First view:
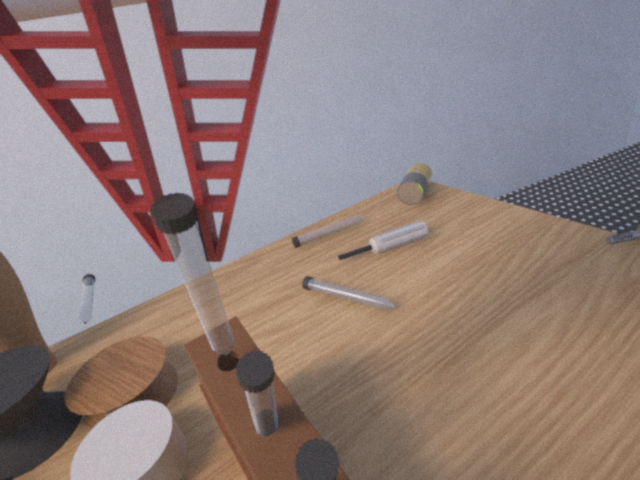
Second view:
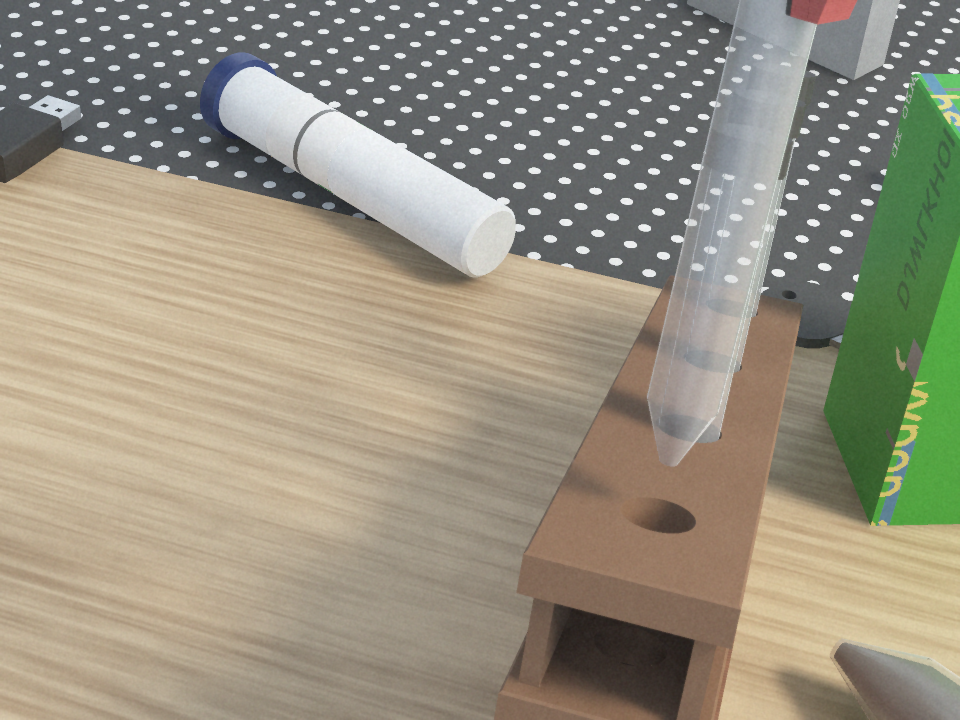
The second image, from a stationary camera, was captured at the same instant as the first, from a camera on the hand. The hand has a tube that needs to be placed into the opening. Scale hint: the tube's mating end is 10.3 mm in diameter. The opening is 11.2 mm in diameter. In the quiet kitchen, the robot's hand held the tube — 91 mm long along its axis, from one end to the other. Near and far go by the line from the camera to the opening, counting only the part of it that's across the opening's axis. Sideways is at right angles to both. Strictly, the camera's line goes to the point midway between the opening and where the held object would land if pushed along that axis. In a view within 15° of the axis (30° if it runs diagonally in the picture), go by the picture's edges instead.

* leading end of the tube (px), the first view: (226, 352)
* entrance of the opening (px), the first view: (228, 360)
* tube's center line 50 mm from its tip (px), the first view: (202, 288)
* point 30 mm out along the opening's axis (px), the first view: (218, 327)
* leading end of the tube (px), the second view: (668, 462)
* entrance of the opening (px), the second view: (658, 515)
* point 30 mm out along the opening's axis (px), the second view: (698, 323)
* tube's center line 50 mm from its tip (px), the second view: (750, 124)
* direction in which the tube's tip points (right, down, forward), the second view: [-0.17, 0.92, 0.36]
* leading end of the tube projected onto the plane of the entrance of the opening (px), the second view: (657, 513)
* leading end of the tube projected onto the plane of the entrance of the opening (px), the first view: (229, 361)
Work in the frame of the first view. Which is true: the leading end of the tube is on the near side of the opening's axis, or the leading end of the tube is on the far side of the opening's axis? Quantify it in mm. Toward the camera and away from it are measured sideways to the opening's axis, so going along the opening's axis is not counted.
near side, 0.3 mm
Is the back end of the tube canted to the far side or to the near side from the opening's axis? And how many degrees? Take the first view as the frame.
0 degrees
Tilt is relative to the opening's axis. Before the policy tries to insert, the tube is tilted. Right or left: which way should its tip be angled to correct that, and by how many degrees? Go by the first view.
Left, 2 degrees
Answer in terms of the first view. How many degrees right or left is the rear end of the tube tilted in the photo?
2° left.
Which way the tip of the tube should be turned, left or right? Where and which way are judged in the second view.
It should be turned to the right.
